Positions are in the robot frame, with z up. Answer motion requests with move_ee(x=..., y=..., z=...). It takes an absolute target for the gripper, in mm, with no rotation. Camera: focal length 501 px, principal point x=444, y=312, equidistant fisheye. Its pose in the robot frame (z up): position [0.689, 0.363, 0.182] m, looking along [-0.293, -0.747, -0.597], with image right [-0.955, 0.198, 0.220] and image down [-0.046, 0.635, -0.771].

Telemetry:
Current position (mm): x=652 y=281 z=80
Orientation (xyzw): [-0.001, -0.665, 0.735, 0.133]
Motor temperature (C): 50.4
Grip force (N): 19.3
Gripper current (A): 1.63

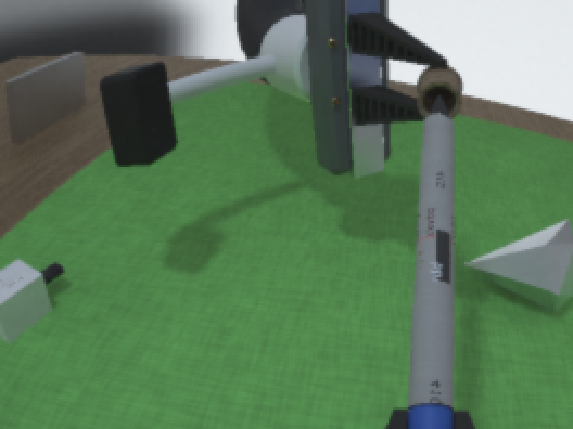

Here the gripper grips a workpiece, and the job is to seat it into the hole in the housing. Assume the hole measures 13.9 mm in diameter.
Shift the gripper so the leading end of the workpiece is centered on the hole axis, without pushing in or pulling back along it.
move_ee(x=652, y=281, z=77)
